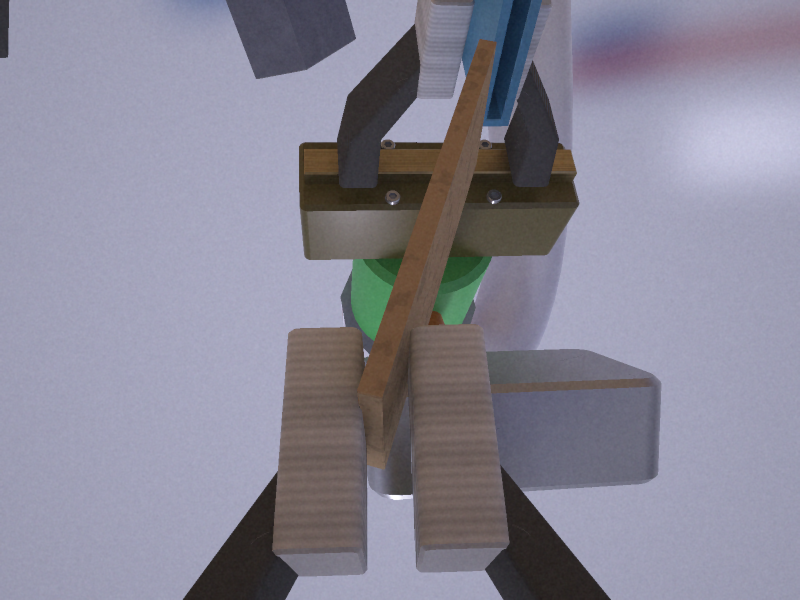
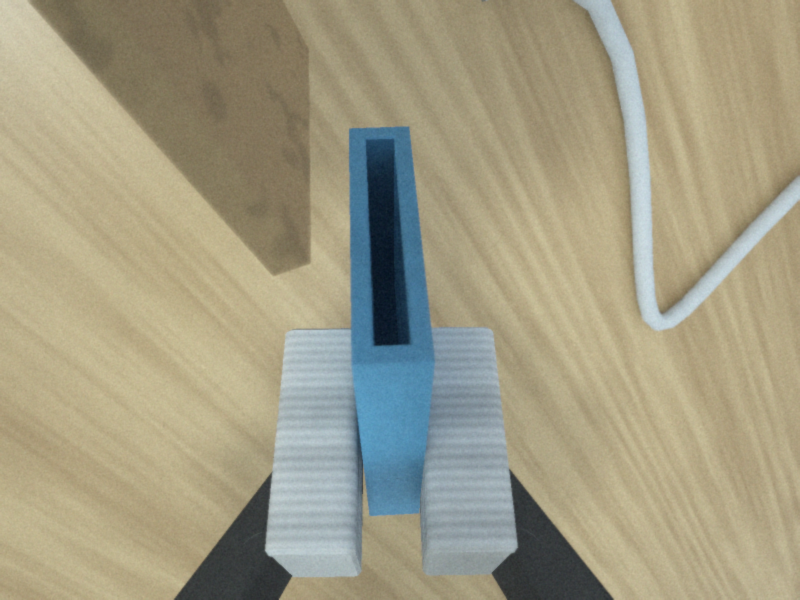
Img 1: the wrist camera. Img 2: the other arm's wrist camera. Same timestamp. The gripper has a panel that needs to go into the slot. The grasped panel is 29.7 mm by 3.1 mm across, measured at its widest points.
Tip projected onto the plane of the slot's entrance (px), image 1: (469, 68)
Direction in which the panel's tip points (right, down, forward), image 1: [0.28, -0.82, 0.50]
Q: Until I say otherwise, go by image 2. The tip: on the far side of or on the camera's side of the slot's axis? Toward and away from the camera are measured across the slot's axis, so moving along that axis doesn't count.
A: Camera's side
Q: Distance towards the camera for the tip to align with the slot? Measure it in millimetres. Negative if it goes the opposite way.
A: -0.7
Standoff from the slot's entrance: 11.9 mm
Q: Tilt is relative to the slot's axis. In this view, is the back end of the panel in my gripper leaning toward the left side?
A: Yes
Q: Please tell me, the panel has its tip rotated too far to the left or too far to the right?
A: Too far to the right.
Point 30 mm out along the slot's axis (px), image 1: (536, 169)
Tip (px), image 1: (477, 107)
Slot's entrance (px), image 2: (385, 226)
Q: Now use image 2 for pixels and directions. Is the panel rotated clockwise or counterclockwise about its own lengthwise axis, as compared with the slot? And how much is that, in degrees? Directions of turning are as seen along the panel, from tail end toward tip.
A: Counterclockwise, 2°
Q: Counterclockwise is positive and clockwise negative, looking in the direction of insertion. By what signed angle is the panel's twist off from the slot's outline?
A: +2°
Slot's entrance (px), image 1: (507, 63)
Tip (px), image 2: (295, 145)
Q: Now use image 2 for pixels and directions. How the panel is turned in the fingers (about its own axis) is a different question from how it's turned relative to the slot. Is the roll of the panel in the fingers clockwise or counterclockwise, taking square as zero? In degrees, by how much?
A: 0°
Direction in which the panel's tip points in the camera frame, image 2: [0.36, 0.54, 0.76]
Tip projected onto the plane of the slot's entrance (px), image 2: (310, 237)
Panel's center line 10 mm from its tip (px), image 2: (231, 47)
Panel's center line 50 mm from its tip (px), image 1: (411, 314)
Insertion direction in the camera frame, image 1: [-0.08, -0.86, 0.50]
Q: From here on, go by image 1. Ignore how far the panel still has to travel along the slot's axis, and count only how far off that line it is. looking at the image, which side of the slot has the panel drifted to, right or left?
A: left
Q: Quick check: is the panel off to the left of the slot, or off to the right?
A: It's off to the left.
